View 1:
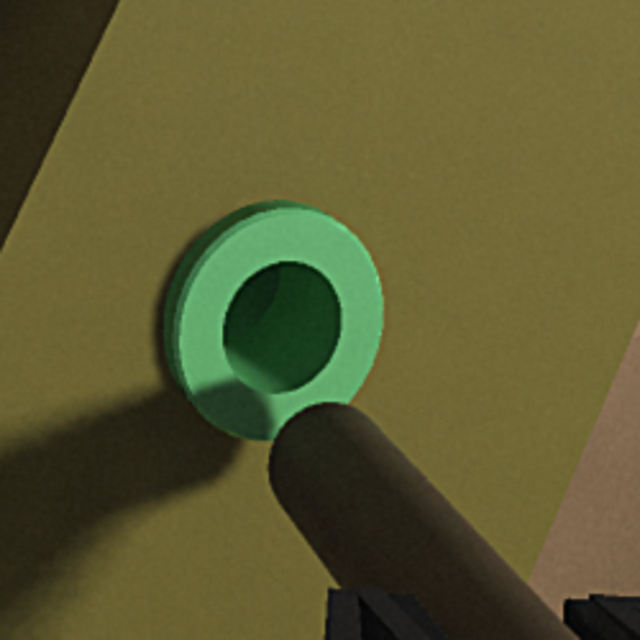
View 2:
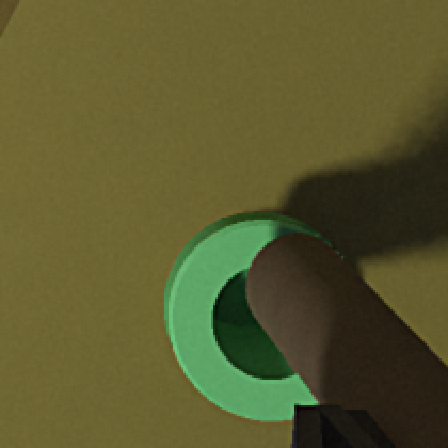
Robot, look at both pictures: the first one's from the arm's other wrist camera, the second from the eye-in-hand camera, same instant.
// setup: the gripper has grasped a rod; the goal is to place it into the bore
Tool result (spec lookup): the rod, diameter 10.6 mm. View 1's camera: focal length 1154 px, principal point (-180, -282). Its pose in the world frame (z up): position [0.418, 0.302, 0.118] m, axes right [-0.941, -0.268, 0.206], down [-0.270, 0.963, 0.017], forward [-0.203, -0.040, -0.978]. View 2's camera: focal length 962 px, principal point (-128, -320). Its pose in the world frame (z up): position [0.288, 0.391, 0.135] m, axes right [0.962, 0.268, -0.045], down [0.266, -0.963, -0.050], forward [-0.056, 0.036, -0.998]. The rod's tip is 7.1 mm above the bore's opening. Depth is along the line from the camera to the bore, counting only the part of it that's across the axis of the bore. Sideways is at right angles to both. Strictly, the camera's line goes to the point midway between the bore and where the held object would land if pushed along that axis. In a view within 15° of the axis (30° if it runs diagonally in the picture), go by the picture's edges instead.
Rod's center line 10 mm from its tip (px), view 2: (352, 352)
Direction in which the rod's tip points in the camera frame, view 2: [-0.08, 0.02, 1.00]
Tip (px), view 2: (295, 285)
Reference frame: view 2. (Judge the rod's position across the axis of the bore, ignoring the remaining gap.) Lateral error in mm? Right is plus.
4.5 mm
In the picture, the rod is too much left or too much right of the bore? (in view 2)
Too much right
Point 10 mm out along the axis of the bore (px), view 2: (305, 385)
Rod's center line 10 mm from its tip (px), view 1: (396, 547)
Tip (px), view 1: (328, 464)
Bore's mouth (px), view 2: (268, 322)
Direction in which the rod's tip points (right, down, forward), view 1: [-0.08, 0.02, 1.00]
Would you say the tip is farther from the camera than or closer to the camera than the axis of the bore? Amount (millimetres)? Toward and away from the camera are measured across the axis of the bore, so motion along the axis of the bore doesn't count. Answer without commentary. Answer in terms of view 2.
6.5 mm closer
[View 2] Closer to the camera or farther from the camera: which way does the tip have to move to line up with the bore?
Farther
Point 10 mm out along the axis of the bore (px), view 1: (355, 392)
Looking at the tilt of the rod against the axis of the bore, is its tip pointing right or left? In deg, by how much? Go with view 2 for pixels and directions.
5 deg left
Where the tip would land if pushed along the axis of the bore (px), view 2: (270, 247)
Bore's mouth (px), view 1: (283, 327)
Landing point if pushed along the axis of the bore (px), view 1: (278, 414)
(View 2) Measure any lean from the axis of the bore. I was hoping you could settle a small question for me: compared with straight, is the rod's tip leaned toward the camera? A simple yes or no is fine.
Yes
